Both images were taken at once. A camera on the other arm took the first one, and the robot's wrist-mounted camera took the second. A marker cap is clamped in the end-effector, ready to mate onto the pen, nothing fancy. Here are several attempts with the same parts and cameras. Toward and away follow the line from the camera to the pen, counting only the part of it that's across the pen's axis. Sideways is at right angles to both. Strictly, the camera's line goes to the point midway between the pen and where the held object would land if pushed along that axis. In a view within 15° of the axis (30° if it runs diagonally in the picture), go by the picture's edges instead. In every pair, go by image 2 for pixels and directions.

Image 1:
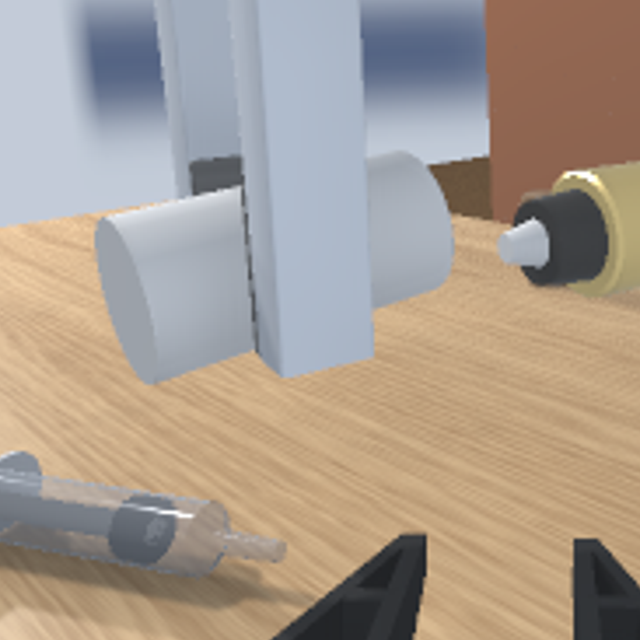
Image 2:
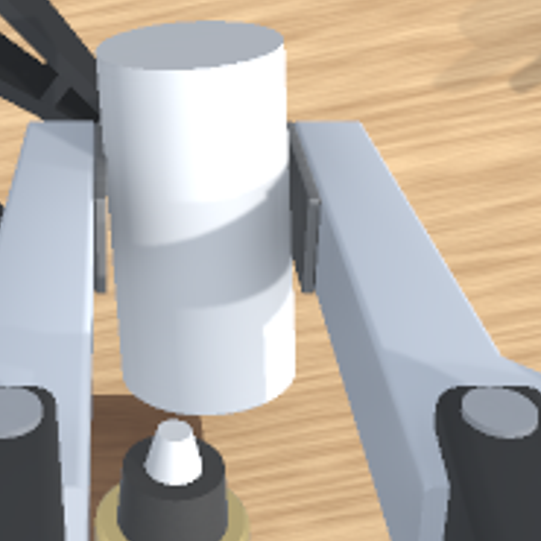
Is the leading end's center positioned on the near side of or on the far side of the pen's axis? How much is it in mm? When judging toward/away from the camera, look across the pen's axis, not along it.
near side, 5 mm
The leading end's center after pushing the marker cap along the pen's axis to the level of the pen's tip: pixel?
(205, 459)
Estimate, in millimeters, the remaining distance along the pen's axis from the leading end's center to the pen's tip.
11 mm

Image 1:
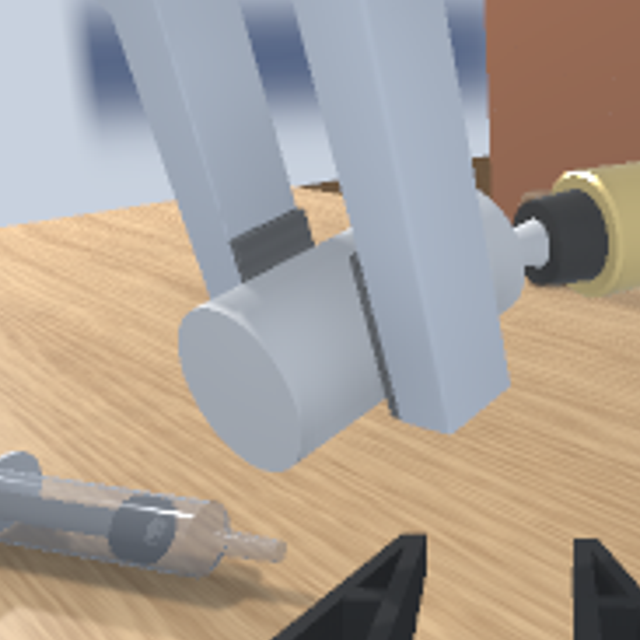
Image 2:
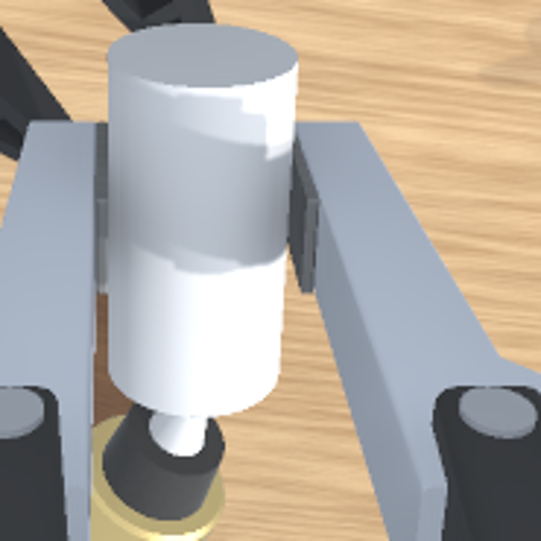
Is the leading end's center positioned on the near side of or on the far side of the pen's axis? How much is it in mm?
near side, 2 mm
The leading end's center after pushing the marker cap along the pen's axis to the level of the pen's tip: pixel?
(170, 409)
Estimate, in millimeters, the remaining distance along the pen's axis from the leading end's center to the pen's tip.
7 mm

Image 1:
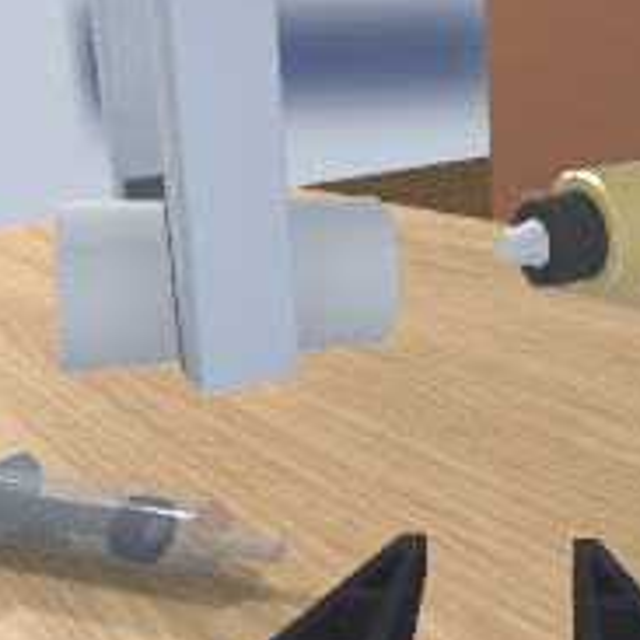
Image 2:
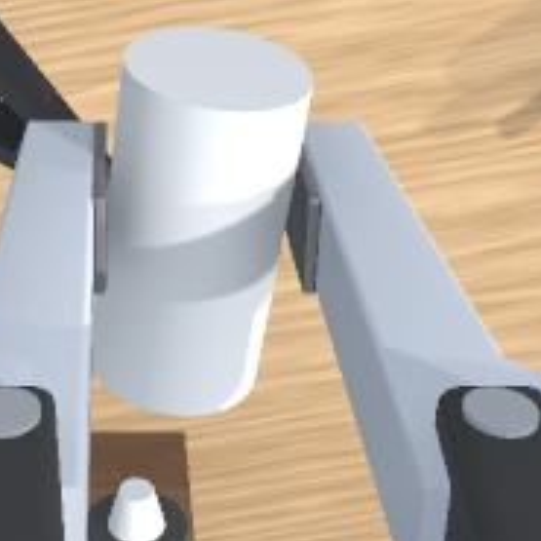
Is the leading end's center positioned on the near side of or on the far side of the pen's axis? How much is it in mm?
far side, 1 mm
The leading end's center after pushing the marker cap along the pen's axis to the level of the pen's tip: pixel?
(169, 486)
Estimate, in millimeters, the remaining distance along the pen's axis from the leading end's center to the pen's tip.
17 mm
